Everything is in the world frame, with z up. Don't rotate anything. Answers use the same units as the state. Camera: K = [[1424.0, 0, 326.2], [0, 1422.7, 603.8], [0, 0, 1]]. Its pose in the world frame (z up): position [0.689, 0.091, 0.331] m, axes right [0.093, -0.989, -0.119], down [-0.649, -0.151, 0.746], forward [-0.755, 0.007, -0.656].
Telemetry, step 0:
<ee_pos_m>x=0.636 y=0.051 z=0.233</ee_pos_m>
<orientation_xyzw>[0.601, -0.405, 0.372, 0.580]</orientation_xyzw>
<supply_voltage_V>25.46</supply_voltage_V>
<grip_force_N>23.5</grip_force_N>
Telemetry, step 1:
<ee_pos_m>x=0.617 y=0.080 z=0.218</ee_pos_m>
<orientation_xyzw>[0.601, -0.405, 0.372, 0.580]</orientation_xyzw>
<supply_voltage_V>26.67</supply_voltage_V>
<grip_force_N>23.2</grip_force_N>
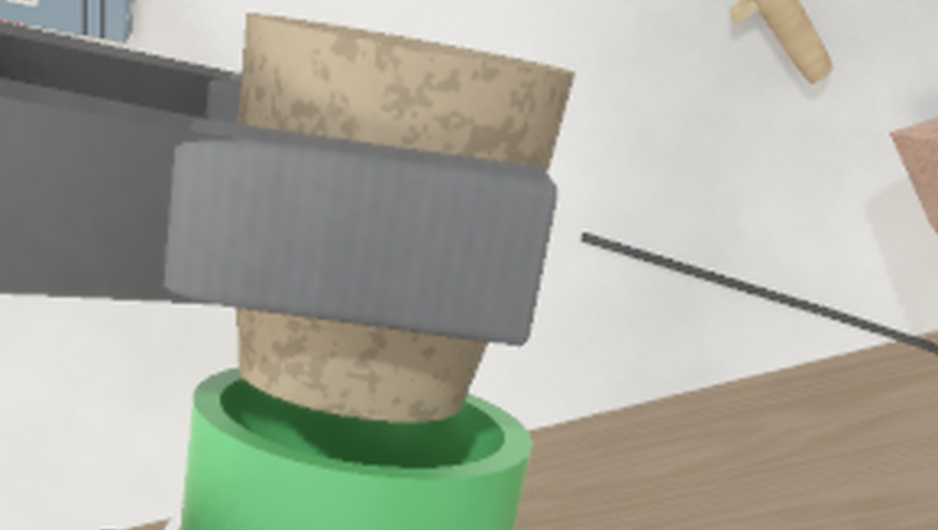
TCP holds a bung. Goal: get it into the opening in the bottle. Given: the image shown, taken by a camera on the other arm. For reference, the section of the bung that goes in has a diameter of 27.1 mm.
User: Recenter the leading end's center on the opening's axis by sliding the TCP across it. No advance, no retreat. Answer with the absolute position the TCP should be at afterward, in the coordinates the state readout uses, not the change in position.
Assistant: x=0.616 y=0.078 z=0.216
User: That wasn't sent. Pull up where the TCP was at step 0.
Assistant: x=0.636 y=0.051 z=0.233
